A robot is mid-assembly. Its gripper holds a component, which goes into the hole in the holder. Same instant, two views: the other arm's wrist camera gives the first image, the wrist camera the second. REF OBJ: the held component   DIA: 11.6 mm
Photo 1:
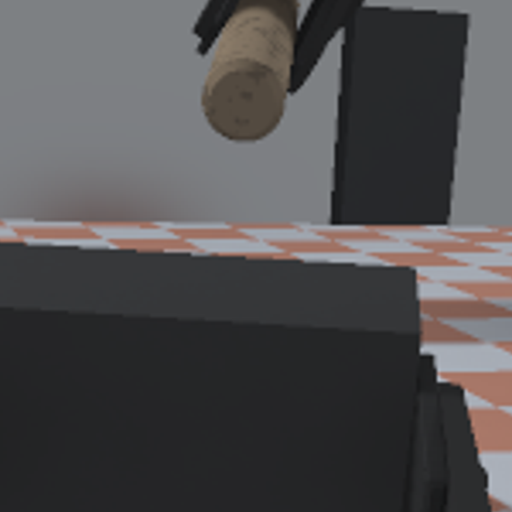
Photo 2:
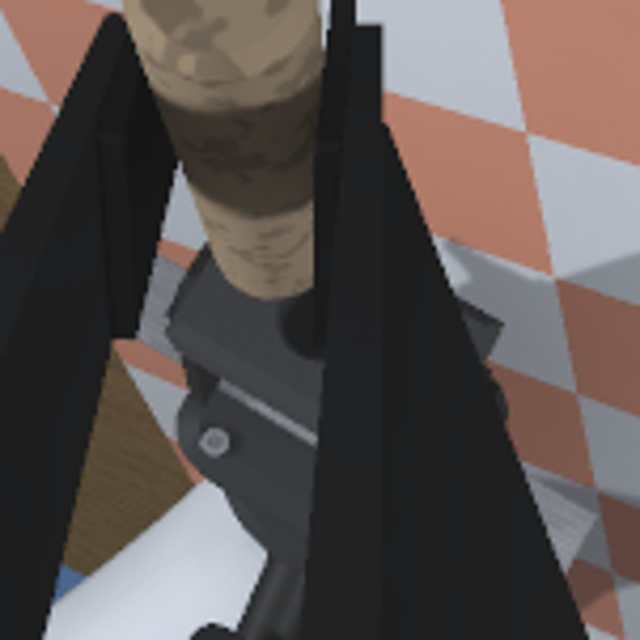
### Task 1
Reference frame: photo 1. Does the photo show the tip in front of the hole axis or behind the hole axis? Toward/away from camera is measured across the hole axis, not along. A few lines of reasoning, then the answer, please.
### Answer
Tip at [242, 103], hole at [184, 365]
Gap along the axis ≈ 65.3 mm
Pushed straight in, it lands at [194, 300]
Its miss has a component of 65.9 px toward the viewer
Scale that way ≈ 9.23 px/mm
Offset = 65.9 / 9.23 = 7.1 mm
Answer: in front
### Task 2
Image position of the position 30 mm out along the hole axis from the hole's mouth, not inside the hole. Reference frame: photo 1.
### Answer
[212, 249]
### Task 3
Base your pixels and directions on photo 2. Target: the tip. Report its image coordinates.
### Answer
[274, 241]
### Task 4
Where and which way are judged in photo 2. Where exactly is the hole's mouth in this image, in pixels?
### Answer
[322, 314]
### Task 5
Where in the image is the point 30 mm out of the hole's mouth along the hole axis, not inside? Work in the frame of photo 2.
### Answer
[316, 261]
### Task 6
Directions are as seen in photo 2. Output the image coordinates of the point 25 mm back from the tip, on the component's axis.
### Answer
[258, 163]
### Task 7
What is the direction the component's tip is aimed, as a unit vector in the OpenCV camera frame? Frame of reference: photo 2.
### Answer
[0.00, 0.28, 0.96]
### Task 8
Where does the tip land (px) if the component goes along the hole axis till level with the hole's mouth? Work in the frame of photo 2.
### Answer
[301, 362]
